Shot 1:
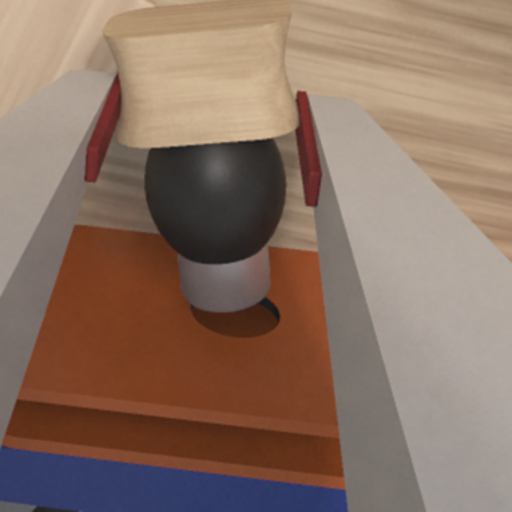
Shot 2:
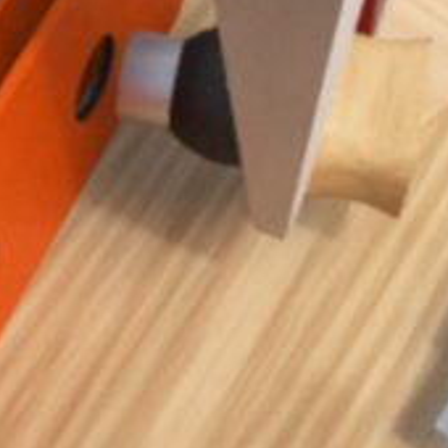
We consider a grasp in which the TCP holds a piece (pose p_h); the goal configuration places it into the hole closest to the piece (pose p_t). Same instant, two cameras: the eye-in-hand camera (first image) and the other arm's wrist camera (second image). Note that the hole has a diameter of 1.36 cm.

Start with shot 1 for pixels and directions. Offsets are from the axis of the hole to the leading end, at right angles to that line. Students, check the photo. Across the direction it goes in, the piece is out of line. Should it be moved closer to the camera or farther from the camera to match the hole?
Farther
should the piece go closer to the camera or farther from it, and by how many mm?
farther from the camera, 1 mm
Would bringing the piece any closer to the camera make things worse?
Yes
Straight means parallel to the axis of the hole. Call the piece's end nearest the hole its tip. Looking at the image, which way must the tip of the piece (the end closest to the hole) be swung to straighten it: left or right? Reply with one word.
left
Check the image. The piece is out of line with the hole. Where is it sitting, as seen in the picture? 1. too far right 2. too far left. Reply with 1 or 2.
2
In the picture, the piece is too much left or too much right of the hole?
Too much left
